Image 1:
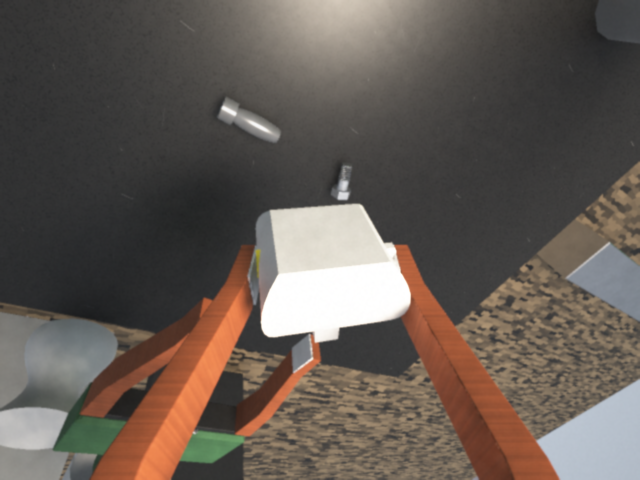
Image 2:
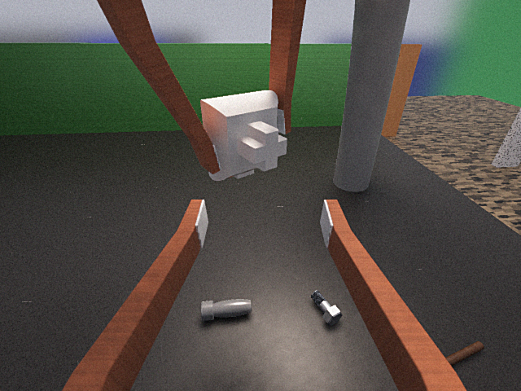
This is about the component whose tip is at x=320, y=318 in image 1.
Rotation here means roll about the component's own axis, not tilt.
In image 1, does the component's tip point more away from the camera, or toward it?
Away
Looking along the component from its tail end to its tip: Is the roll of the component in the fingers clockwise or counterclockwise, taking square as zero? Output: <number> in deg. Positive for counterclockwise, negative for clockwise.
+12
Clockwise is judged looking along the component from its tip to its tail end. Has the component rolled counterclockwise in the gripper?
No
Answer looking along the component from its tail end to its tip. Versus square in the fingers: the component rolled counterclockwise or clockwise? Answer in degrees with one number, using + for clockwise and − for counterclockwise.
-12
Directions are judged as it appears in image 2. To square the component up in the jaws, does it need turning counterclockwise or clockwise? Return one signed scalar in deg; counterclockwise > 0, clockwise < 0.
+12
